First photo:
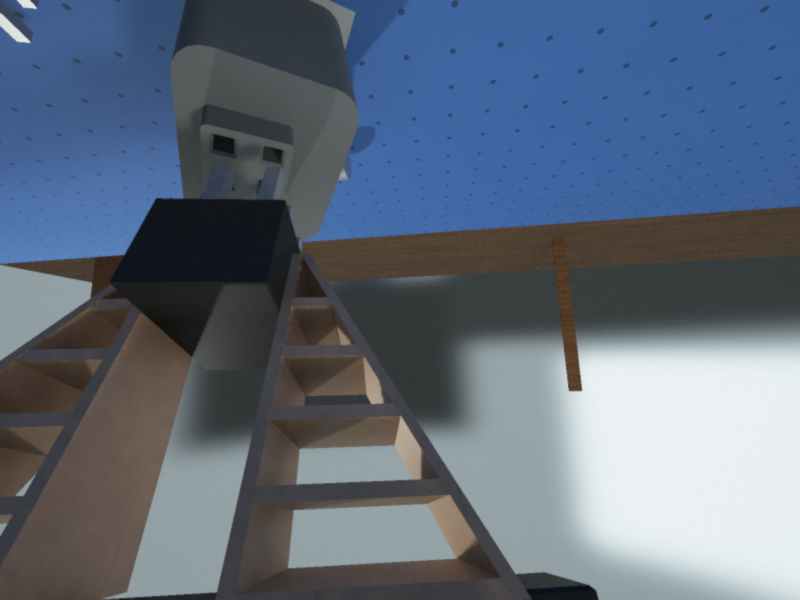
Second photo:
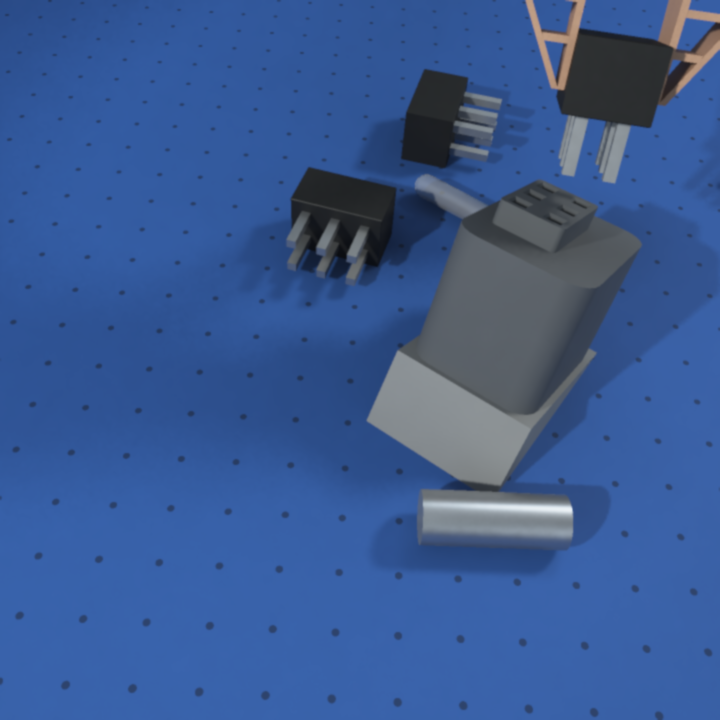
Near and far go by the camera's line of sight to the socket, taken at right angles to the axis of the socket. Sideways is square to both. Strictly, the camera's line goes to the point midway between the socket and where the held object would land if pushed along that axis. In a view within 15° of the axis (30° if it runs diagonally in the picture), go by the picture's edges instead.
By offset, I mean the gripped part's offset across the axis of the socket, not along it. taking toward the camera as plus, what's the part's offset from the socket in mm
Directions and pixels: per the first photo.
+3.7 mm
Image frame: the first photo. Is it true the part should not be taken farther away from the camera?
No
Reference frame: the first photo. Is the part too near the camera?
Yes
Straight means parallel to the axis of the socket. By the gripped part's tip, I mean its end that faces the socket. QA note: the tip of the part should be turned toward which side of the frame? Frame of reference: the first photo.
Left
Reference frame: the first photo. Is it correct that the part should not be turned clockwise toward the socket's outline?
No
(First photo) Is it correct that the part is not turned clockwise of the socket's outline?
Yes
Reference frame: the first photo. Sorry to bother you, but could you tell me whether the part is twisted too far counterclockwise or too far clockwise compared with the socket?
Counterclockwise
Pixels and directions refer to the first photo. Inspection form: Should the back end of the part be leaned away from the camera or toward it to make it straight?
The back end should be leaned 2.8° away from the camera.
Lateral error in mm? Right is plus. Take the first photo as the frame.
4.9 mm
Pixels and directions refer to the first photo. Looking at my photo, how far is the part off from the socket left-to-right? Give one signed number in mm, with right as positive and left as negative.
+4.9 mm
